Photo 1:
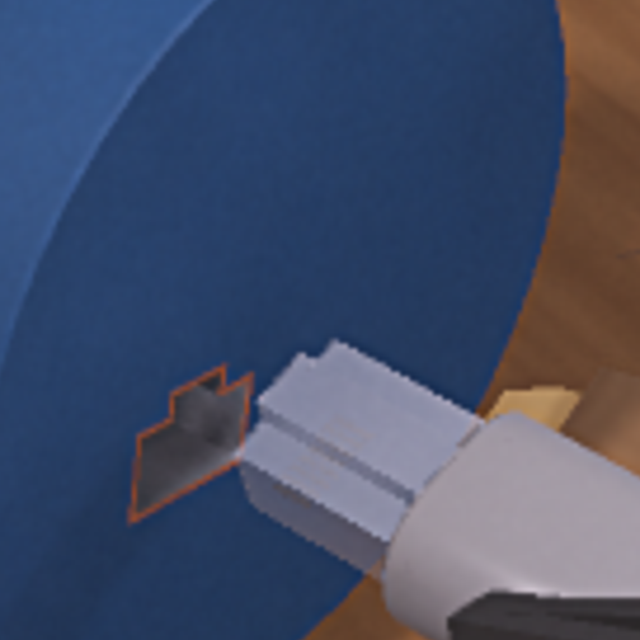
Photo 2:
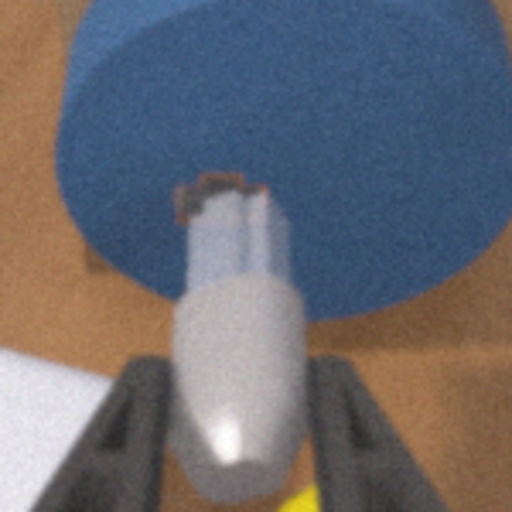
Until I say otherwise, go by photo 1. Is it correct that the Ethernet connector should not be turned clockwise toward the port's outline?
No
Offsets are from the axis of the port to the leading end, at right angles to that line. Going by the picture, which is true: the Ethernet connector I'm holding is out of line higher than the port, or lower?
higher
